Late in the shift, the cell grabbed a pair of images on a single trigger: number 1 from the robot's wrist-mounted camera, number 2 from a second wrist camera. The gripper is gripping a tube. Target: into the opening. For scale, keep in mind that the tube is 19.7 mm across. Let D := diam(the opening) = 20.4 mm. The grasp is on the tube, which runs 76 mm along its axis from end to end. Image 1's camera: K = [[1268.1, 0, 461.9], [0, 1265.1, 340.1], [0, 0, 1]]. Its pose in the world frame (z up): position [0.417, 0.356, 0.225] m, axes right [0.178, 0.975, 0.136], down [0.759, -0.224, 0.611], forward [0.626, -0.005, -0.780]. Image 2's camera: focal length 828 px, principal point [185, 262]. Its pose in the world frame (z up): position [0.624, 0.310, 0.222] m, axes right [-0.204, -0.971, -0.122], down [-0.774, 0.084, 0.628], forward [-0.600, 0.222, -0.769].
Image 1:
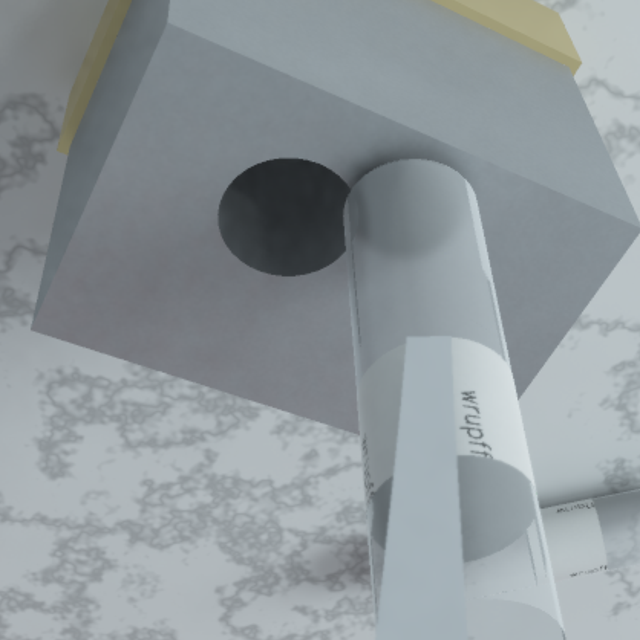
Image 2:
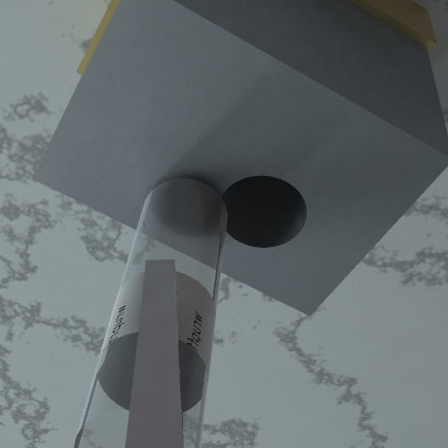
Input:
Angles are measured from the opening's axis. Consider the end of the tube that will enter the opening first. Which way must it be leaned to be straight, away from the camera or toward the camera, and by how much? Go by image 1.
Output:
Away from the camera, 5.4°
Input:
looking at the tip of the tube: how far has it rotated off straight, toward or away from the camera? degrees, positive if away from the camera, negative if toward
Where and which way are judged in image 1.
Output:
-5.4°
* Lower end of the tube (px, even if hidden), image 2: [185, 213]
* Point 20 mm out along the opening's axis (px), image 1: [293, 299]
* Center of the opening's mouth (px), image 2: [262, 212]
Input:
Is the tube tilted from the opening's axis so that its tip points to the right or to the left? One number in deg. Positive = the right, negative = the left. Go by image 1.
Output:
1.5
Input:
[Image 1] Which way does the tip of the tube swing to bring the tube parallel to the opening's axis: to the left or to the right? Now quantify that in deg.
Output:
Left, 1.5°
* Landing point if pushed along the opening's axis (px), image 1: [409, 206]
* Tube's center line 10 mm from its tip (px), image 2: [180, 236]
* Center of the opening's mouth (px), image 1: [288, 219]
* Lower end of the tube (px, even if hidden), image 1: [410, 210]
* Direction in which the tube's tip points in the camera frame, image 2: [0.10, -0.55, 0.83]
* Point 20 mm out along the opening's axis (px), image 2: [257, 267]
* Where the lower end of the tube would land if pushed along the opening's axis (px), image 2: [185, 211]
